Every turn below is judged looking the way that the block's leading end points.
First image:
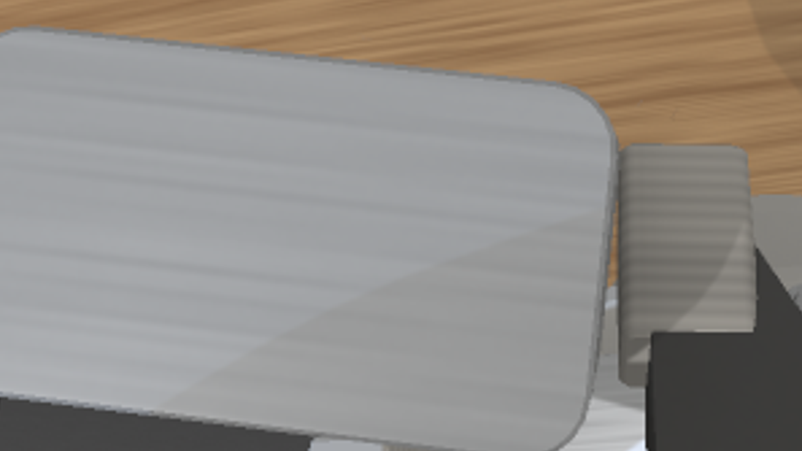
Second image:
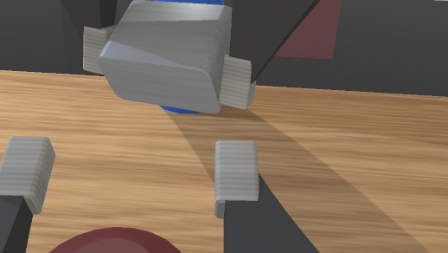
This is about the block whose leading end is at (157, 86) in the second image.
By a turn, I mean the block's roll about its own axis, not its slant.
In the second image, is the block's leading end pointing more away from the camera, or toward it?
Toward
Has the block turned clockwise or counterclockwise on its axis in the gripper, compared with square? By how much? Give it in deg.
5° clockwise
